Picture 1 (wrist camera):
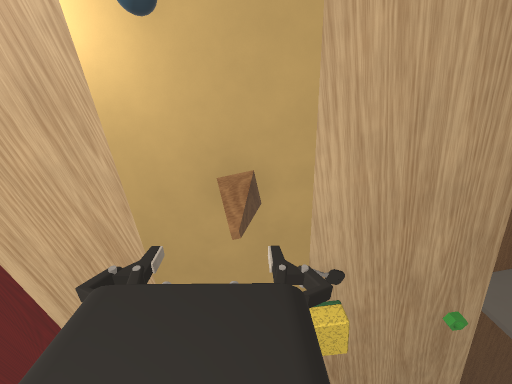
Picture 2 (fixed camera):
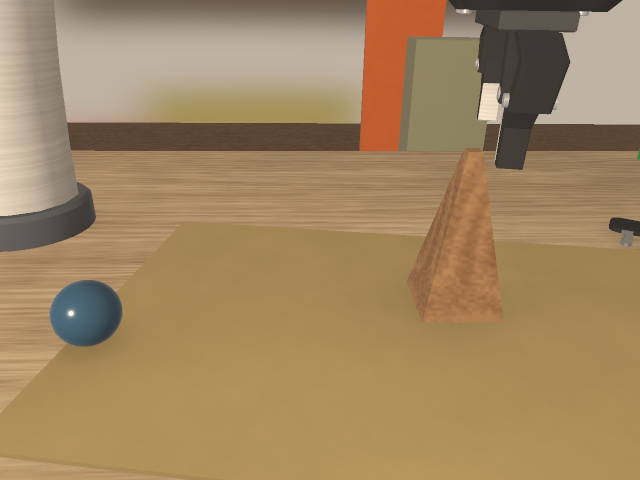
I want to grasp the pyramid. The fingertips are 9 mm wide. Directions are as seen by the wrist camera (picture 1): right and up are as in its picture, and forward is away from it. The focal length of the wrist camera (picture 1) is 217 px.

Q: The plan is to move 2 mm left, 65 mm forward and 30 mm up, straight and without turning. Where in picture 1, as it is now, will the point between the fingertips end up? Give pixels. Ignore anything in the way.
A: [225, 206]

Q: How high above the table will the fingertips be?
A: 23 mm

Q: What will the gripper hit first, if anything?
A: The pyramid
